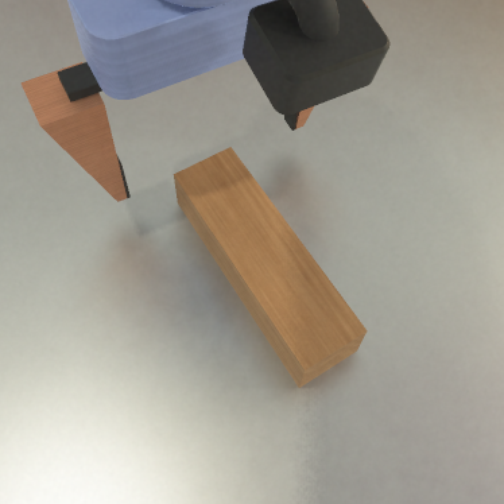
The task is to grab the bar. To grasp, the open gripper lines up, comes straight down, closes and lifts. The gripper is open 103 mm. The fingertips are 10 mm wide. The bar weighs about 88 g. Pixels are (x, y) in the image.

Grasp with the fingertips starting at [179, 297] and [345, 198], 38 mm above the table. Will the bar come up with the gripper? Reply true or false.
false
